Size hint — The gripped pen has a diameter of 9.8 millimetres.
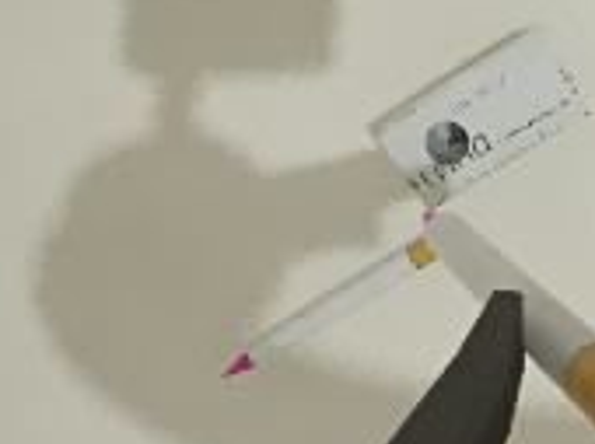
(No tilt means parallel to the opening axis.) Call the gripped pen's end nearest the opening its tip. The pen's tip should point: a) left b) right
b
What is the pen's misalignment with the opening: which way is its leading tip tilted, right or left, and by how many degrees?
Left, 21 degrees
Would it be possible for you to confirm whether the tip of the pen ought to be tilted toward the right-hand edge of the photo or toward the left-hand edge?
It ought to be tilted toward the right-hand edge.
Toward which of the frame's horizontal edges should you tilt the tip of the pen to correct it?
Toward the top edge
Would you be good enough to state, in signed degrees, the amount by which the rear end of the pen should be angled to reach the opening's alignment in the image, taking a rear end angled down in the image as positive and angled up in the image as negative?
+2°
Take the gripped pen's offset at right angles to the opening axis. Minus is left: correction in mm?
-1.8 mm
